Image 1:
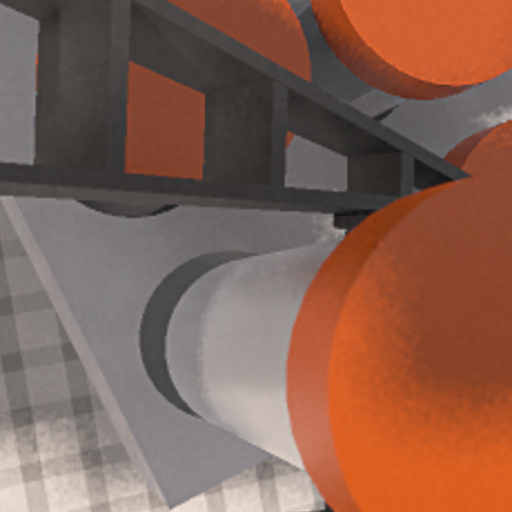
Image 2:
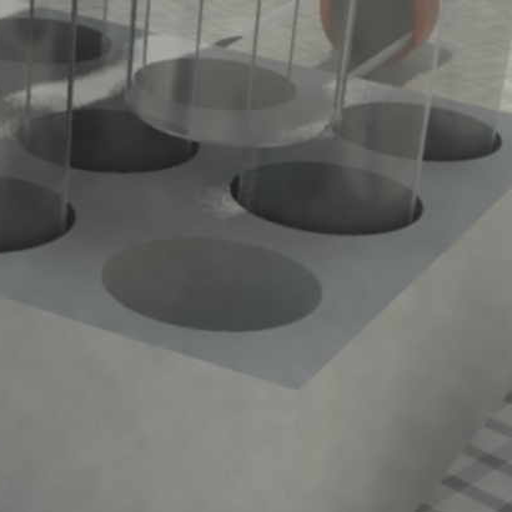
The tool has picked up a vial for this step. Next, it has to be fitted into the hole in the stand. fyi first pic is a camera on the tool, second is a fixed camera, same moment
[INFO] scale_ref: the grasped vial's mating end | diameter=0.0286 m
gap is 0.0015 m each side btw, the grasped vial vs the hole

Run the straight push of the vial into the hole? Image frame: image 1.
Yes. It's lined up and straight, so push it straight in.
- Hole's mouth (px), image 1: (230, 335)
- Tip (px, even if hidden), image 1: (256, 344)
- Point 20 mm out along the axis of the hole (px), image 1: (251, 338)
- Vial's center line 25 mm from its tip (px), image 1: (291, 349)
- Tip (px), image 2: (230, 113)
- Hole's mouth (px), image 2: (211, 281)
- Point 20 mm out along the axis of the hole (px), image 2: (224, 148)
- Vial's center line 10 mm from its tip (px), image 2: (237, 41)
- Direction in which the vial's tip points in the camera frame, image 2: [-0.08, 0.89, 0.45]
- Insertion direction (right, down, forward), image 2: [-0.07, 0.89, 0.45]
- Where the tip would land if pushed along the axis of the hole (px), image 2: (213, 284)
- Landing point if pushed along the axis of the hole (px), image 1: (227, 341)
